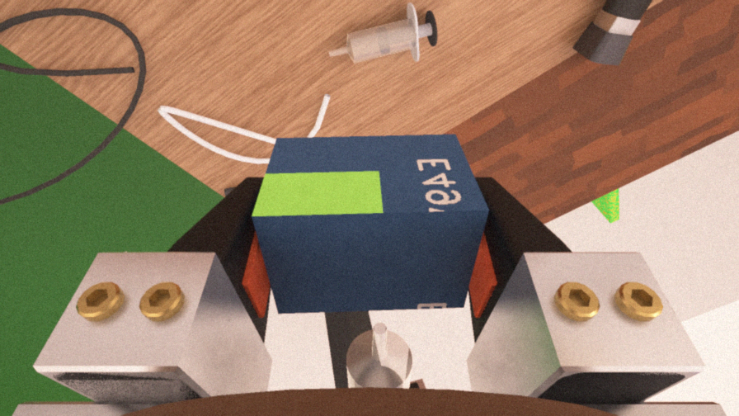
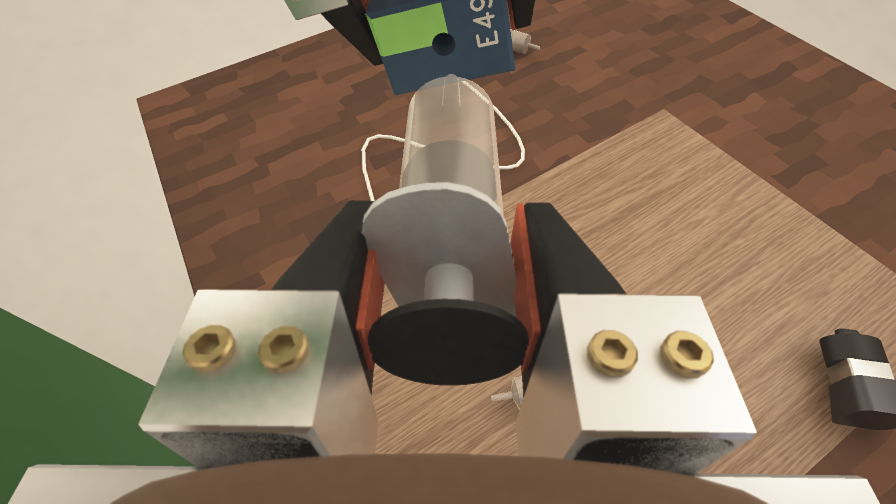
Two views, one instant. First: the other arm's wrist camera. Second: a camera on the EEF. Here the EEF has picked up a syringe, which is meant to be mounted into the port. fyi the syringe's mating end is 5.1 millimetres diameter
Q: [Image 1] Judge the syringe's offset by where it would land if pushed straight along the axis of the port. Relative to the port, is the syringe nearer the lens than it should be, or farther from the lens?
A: Nearer
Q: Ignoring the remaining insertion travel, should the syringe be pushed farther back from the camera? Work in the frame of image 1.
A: Yes.
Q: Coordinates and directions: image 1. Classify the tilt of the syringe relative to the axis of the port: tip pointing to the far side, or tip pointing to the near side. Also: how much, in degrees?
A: 0.0°
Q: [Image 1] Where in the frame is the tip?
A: (380, 328)
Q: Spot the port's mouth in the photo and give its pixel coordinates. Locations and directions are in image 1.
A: (369, 268)
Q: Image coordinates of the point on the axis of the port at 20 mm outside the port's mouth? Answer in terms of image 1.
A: (369, 313)
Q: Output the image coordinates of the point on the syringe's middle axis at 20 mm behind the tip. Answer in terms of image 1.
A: (379, 362)
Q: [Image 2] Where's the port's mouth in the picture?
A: (443, 44)
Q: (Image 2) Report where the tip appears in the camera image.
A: (451, 80)
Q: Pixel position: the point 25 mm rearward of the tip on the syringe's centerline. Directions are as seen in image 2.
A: (450, 133)
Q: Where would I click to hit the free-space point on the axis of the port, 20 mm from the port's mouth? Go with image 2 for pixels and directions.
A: (442, 76)
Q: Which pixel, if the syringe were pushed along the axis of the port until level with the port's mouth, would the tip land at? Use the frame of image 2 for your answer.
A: (451, 38)
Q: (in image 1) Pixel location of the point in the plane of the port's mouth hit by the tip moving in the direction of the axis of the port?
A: (381, 272)
